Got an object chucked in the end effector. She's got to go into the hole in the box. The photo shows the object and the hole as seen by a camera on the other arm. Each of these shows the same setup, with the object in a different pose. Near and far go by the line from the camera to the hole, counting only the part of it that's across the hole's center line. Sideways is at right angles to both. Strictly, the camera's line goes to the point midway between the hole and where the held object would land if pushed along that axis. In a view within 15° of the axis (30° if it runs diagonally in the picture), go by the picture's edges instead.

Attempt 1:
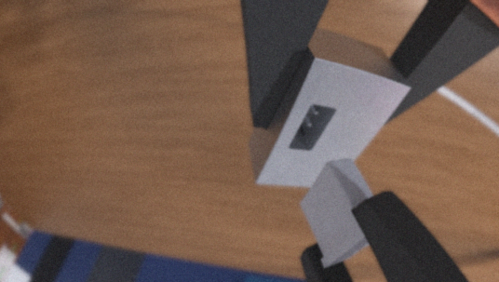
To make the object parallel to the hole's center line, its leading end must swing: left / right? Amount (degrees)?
13.2° right
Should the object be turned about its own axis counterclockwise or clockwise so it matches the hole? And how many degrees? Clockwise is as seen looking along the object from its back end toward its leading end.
3.1° clockwise
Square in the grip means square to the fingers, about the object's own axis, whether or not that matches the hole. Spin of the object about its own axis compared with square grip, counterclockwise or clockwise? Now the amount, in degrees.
2.8° counterclockwise
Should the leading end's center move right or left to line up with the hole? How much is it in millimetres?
1.0 mm right
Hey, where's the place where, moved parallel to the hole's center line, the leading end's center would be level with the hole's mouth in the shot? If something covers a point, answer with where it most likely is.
(306, 126)

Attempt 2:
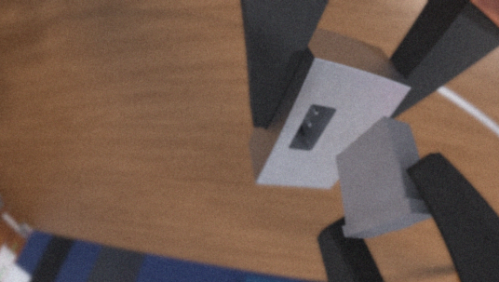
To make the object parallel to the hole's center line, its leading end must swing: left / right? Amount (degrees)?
7.8° left
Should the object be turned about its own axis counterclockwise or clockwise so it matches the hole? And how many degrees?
1.0° counterclockwise
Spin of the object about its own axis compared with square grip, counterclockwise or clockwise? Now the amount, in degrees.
11.2° counterclockwise
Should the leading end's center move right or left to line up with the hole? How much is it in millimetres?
10.9 mm left
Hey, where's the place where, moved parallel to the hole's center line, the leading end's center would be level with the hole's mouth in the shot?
(340, 81)

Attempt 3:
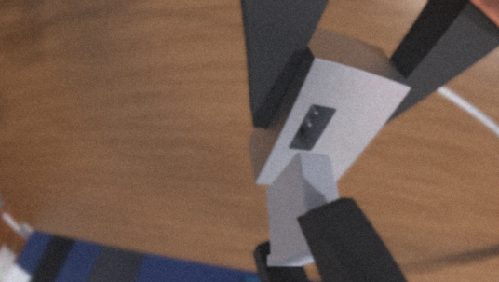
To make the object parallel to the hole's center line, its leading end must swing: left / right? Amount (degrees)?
5.5° left
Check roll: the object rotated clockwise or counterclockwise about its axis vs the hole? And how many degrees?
0.0°
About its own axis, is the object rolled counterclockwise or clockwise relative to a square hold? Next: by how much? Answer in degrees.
0.0°
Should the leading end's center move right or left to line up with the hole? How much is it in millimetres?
6.0 mm right
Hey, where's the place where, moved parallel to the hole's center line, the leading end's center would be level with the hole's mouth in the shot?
(276, 107)

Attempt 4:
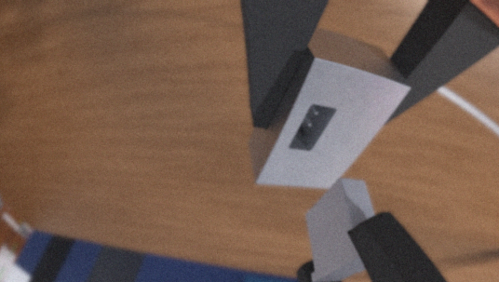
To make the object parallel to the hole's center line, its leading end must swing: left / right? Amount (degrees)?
0.0°
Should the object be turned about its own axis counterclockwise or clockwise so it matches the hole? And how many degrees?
0.0°
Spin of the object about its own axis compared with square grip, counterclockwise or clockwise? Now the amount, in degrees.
0.0°
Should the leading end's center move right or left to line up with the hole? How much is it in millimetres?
0.0 mm
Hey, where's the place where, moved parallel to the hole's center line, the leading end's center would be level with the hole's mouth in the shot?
(311, 129)
